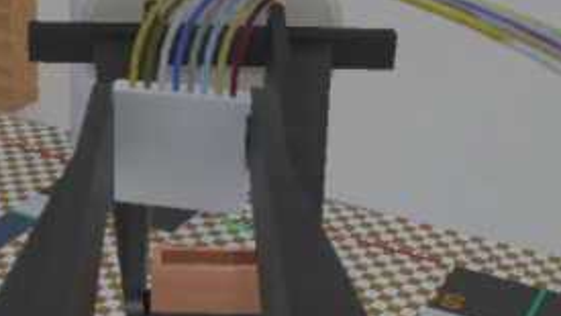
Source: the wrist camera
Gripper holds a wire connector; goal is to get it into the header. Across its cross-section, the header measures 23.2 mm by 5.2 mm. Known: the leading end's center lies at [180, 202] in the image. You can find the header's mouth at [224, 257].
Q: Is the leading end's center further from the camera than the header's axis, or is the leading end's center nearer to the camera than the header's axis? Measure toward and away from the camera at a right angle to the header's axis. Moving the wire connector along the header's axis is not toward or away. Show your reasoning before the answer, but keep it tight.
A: Leading end at [180, 202], header at [224, 257]
Gap along the axis ≈ 12.4 mm
Pushed straight in, it lands at [178, 262]
Its miss has a component of 6.2 px nearer to the camera
Scale that way ≈ 2.71 px/mm
Offset = 6.2 / 2.71 = 2.3 mm
Answer: nearer

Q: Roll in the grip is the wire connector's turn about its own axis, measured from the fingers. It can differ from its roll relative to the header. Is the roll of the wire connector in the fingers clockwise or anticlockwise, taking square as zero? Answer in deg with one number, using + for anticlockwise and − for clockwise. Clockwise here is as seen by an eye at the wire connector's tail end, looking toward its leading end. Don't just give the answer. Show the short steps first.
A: Across its leading end, its midline runs from [117, 195] to [243, 209]
Square in the fingers, that would run from [115, 201] to [244, 203]
So it's rolled about 11° clockwise
Answer: -11

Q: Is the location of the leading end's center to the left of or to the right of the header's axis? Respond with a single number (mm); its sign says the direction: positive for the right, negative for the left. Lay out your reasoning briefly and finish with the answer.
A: Leading end at [180, 202], header at [224, 257]
Gap along the axis ≈ 12.4 mm
Pushed straight in, it lands at [178, 262]
Its miss has a component of 45.3 px to the left
Scale that way ≈ 5.44 px/mm
Offset = 45.3 / 5.44 = 8.3 mm
Answer: -8.3

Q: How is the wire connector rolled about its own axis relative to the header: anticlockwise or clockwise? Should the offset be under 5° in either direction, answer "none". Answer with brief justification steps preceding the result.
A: Across its leading end, its midline runs from [117, 195] to [243, 209]
Matched to the header, that would run from [115, 200] to [244, 203]
So it's rolled about 11° clockwise
Answer: clockwise

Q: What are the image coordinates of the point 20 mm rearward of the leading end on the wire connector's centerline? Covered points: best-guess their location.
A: [182, 98]

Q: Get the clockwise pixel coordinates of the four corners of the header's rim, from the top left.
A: [161, 249], [285, 251], [287, 265], [160, 263]

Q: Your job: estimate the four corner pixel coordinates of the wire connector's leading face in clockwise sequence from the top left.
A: [121, 189], [245, 203], [241, 216], [114, 201]

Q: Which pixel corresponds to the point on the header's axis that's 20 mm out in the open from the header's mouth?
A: [228, 159]

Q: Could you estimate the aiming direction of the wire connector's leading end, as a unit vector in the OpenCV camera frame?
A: [-0.02, 0.93, 0.37]

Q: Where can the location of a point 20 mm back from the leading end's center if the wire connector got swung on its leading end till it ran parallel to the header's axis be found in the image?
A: [182, 98]

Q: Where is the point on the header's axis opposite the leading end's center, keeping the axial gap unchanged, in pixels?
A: [226, 198]
